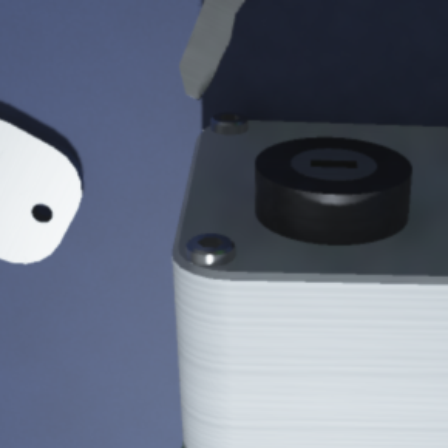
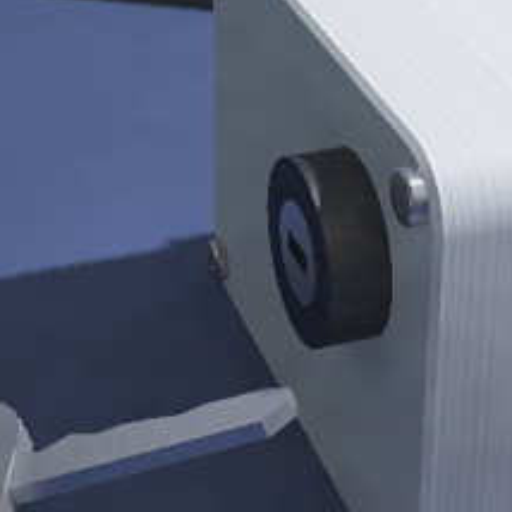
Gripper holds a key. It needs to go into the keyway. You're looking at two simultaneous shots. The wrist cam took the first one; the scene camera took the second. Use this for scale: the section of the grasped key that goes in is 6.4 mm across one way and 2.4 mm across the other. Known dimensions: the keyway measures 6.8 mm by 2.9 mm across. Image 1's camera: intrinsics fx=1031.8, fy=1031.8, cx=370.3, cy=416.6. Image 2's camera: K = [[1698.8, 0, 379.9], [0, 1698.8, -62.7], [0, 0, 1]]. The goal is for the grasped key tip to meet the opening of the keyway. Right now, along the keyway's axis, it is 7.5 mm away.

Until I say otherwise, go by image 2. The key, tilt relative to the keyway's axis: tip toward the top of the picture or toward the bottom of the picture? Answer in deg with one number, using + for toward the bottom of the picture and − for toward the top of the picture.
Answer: -4
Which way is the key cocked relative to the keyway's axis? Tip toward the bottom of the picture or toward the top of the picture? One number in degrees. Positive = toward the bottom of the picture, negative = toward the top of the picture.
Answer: -4
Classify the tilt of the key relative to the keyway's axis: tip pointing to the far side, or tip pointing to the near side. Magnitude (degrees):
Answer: 32 degrees to the near side
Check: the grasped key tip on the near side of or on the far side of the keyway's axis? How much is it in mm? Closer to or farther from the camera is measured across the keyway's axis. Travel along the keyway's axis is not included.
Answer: 13.5 mm to the near side
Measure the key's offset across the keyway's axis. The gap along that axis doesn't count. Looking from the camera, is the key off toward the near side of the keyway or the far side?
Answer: Near side
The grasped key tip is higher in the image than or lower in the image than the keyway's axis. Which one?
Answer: Lower
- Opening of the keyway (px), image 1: (333, 164)
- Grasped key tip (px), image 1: (192, 96)
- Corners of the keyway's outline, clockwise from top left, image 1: (310, 159), (357, 161), (358, 168), (310, 167)
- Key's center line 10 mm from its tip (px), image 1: (219, 29)
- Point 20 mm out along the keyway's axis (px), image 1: (339, 19)
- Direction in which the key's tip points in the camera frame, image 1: [-0.41, 0.90, 0.15]
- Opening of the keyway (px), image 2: (297, 252)
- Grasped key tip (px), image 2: (293, 401)
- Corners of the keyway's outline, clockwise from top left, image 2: (288, 227), (307, 256), (307, 278), (288, 248)
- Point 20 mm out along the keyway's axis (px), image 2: (130, 283)
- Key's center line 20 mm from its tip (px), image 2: (121, 447)
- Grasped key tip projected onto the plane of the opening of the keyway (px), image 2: (358, 386)
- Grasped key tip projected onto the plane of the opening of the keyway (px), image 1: (194, 147)
